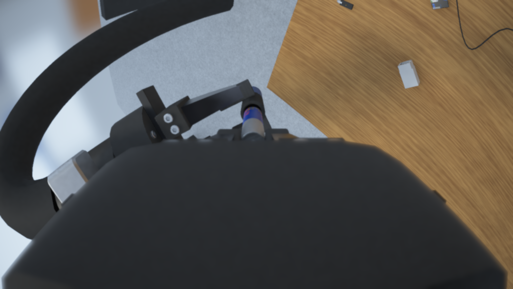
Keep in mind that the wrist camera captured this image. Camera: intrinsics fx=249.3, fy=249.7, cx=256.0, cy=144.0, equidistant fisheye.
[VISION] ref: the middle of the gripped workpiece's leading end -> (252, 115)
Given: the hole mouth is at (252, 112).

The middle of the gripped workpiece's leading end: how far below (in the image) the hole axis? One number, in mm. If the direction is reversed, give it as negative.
0
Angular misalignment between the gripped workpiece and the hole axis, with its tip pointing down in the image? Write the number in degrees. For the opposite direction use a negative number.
0
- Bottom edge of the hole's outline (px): (252, 121)
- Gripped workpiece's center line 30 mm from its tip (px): (253, 132)
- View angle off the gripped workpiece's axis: 15°
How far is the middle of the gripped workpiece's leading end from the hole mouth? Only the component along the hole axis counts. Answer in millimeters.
Unclear when looking along the axis: probably 0 to 14 mm. A side view would help.
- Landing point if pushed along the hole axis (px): (252, 112)
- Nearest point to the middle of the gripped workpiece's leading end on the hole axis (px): (252, 115)
